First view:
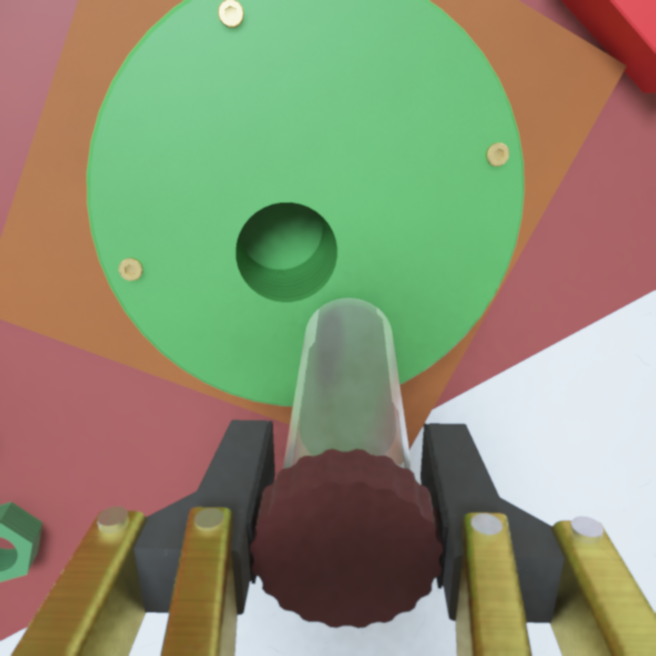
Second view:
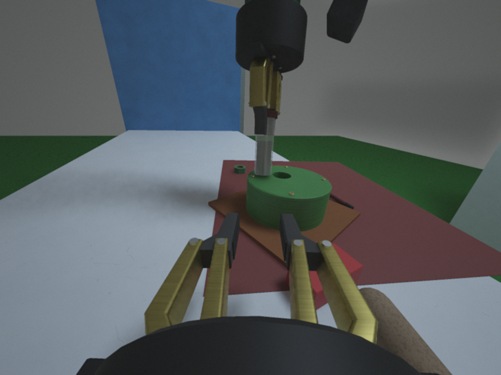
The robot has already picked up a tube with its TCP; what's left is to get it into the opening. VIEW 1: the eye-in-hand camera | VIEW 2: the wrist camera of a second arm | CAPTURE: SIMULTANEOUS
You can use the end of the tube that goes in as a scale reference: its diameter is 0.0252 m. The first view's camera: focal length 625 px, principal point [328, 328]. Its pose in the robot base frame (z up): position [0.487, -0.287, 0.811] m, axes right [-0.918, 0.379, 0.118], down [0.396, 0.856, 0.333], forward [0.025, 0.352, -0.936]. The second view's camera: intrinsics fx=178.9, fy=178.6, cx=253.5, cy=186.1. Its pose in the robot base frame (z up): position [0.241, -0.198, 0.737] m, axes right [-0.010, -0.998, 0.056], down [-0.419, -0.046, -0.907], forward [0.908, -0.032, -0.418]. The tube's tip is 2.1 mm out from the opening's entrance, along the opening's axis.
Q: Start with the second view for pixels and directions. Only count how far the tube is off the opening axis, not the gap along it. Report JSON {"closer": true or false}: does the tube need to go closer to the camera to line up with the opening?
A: {"closer": false}
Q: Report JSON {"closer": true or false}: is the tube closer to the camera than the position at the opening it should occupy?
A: {"closer": true}
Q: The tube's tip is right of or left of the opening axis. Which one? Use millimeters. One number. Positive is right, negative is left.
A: -28.2
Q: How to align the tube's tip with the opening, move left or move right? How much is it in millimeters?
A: right, 28.2 mm
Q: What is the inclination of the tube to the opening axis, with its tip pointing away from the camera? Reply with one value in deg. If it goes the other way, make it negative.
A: -10
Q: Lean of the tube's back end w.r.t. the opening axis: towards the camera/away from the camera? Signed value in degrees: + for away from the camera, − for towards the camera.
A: 10
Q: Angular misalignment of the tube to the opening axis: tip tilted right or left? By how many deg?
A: right, 2 degrees
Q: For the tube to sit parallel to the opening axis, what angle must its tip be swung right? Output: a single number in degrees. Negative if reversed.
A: -2
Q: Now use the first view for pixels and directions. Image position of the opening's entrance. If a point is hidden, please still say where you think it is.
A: [286, 253]
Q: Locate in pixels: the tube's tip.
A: [348, 337]
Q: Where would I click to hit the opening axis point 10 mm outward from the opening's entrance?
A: [289, 262]
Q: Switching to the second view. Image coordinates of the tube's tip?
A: [262, 174]
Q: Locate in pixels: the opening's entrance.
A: [281, 175]
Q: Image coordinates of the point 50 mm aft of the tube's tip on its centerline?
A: [264, 139]
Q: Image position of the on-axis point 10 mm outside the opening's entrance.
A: [282, 168]
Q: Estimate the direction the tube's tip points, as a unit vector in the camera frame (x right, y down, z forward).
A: [-0.04, 0.97, 0.26]
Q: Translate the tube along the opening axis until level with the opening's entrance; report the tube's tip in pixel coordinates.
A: [262, 175]
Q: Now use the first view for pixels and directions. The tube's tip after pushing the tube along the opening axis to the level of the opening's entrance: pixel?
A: [347, 334]
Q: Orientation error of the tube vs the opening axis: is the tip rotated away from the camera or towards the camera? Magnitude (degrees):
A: towards, 1 degree
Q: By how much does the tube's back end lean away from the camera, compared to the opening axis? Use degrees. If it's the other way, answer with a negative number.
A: 1
